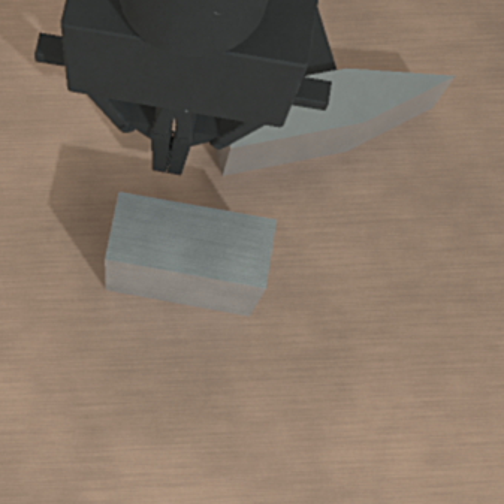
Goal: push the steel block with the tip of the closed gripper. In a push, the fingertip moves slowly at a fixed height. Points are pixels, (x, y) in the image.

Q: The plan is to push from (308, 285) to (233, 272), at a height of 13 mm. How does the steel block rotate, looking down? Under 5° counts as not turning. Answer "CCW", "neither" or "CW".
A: neither
